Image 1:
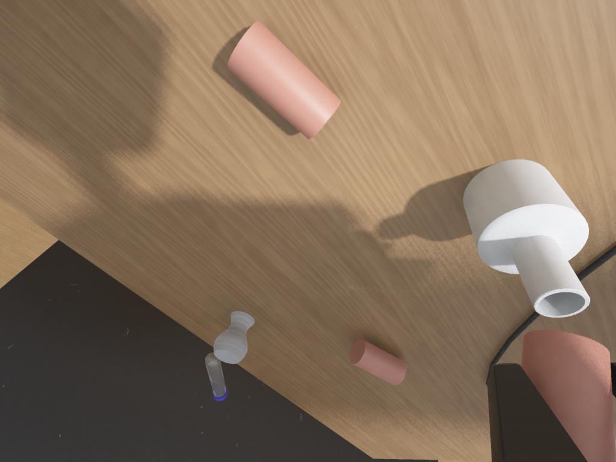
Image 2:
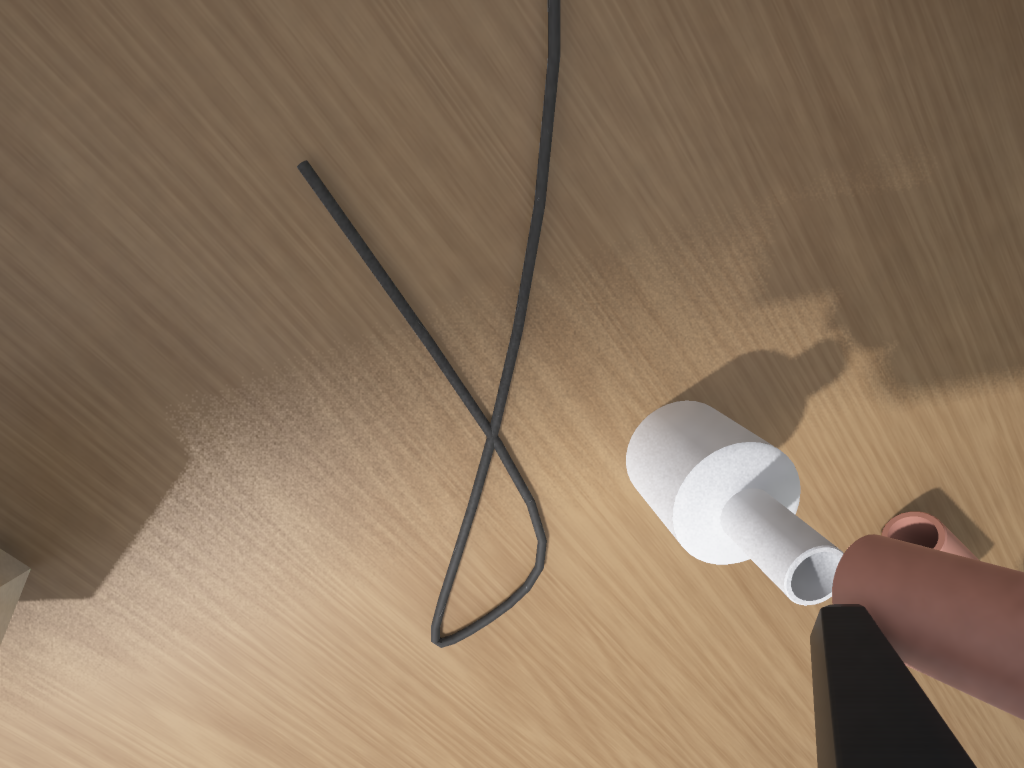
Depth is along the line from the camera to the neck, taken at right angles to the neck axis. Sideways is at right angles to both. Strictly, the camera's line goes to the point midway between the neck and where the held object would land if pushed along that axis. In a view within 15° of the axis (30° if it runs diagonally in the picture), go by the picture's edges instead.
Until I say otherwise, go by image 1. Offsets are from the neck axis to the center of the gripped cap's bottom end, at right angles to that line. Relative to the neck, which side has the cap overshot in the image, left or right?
Left
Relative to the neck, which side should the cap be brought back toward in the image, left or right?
Right
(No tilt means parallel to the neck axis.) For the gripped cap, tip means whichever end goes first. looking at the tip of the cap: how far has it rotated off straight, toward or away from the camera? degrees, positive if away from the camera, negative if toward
-5°
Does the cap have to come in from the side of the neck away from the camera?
Yes
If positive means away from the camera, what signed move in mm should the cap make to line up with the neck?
-3 mm
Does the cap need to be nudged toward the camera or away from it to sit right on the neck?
Toward it
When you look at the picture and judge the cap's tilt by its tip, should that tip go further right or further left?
The tip should go further left.
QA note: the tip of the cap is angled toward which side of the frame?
Right
